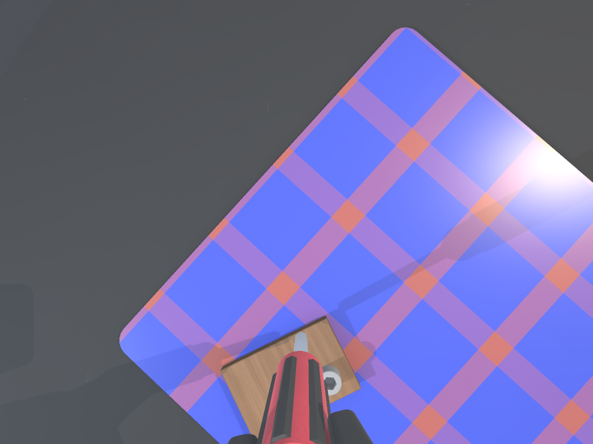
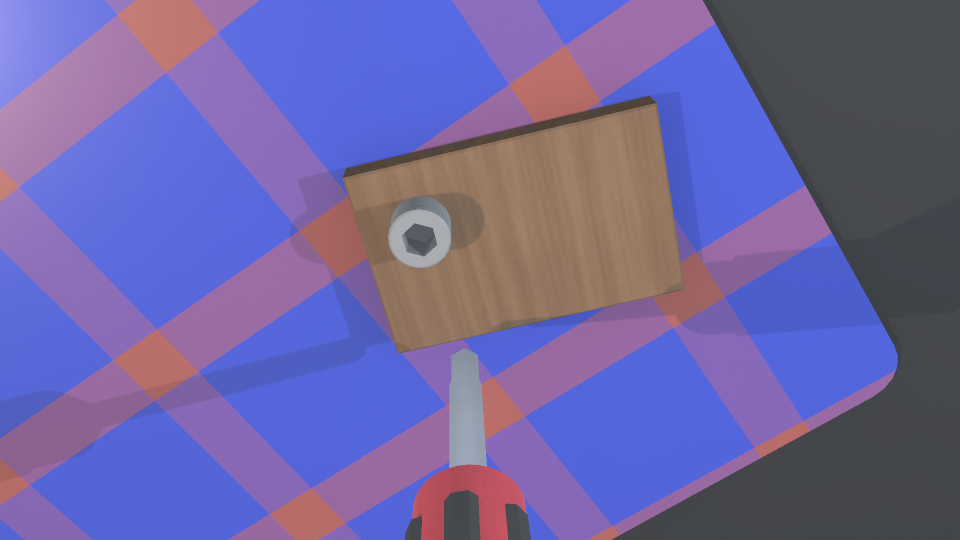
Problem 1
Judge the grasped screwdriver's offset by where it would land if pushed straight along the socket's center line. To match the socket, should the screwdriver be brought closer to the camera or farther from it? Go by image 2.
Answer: Closer
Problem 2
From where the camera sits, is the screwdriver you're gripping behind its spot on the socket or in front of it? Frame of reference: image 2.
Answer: Behind
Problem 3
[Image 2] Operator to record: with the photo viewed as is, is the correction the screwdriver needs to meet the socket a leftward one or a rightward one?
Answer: Leftward
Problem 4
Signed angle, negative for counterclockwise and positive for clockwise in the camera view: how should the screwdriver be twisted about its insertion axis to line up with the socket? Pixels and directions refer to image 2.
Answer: -12°
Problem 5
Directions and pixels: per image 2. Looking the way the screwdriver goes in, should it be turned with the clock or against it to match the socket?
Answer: Against it
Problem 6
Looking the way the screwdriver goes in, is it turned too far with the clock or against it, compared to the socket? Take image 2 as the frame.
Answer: With it
